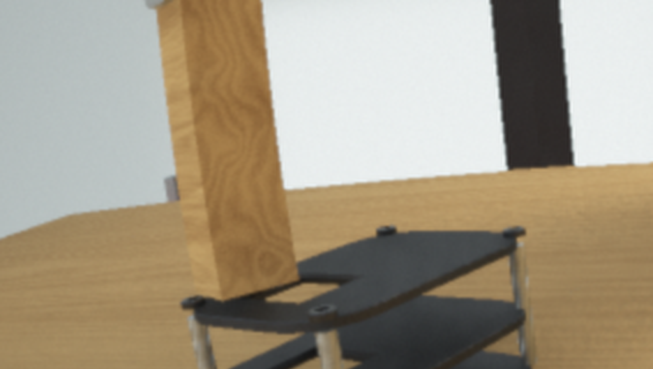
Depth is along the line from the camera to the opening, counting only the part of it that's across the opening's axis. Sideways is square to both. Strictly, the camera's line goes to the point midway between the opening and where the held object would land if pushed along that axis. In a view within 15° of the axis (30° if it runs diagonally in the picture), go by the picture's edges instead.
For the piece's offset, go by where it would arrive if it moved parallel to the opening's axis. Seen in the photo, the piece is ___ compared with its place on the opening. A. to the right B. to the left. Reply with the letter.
B
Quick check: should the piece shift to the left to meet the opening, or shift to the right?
It should shift to the right.
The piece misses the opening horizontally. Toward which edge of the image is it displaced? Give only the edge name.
left
